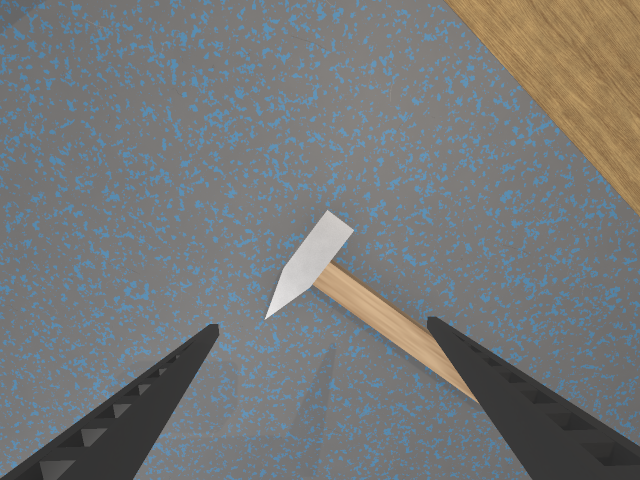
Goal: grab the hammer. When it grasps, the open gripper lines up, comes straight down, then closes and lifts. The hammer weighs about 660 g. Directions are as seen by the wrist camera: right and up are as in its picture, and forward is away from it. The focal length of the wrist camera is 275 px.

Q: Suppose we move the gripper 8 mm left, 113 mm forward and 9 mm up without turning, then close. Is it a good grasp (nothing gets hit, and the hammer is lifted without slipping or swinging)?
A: No.
